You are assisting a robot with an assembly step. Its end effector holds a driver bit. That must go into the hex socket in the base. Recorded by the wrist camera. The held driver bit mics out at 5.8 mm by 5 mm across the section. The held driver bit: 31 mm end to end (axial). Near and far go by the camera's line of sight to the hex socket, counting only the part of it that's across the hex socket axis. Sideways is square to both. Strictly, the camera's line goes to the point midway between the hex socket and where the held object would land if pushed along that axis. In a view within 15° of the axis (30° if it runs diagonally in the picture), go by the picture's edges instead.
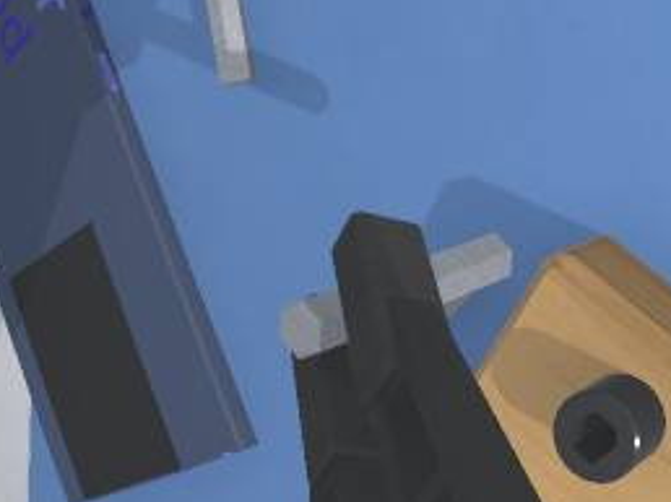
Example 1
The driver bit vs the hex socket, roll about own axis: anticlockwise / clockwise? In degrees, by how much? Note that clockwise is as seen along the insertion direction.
Clockwise, 3°
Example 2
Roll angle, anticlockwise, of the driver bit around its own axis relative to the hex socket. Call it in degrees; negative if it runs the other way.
-3
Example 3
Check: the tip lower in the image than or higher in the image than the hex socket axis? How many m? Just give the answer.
Higher, 0.0233 m
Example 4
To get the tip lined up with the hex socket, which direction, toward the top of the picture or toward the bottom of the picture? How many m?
Down, 0.0233 m
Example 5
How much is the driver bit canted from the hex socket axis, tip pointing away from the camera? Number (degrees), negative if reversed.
-3
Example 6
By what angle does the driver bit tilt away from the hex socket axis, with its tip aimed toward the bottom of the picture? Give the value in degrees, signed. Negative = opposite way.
-1
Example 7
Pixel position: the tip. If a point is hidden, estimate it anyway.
(494, 257)
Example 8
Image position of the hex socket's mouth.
(593, 438)
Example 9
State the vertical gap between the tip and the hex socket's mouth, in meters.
0.0042 m
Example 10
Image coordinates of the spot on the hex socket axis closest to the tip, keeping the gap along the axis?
(574, 451)
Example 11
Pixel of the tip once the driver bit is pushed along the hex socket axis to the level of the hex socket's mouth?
(514, 249)
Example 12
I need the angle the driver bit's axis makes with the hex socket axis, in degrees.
3°
